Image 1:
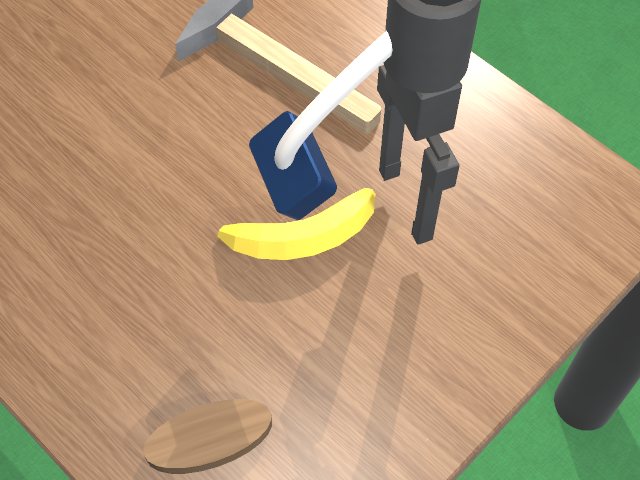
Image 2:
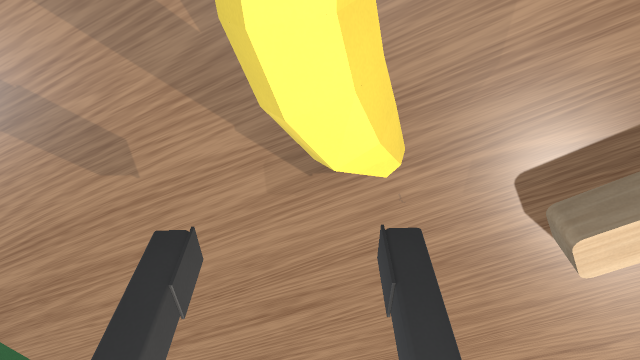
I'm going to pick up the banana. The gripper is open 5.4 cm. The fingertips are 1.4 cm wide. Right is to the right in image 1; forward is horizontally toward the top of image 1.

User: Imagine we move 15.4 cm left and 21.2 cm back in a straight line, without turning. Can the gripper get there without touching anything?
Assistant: No.
